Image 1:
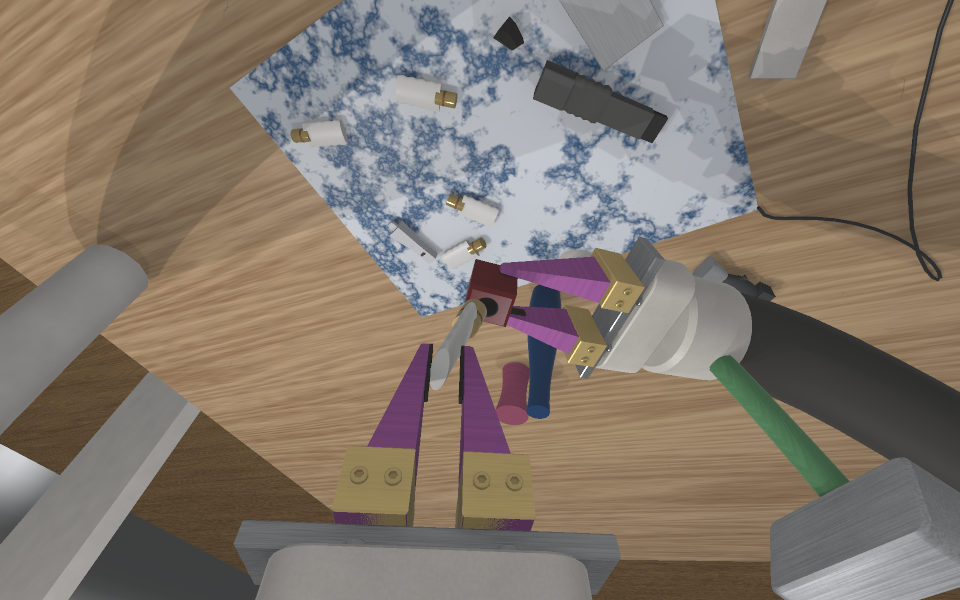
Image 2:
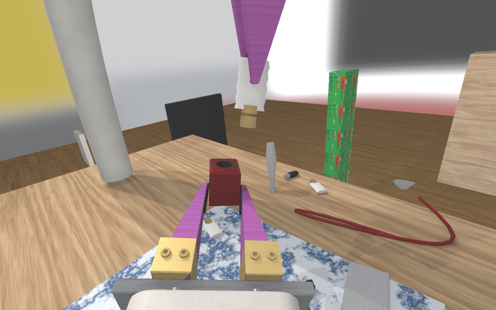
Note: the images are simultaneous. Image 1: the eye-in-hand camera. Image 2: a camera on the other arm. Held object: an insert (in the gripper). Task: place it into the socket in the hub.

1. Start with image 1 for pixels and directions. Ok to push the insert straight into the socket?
No. Tilt the insert's tail end 11° right and 5° away from the camera, pivoting on its tip. Shift the insert 5 mm right and 16 mm away from the camera. Then guide it straight in.
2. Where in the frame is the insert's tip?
(475, 309)
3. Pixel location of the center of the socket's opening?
(486, 307)
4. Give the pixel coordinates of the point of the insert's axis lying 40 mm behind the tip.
(443, 363)
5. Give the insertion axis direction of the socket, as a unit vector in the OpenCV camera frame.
[0.10, -0.56, 0.82]
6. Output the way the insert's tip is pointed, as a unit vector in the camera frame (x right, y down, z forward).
[0.27, -0.45, 0.85]
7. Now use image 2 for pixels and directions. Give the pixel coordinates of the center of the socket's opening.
(224, 163)
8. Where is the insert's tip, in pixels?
(247, 127)
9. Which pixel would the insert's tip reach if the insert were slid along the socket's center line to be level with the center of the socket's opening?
(244, 160)
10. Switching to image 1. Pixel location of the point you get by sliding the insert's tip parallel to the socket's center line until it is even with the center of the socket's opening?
(480, 279)
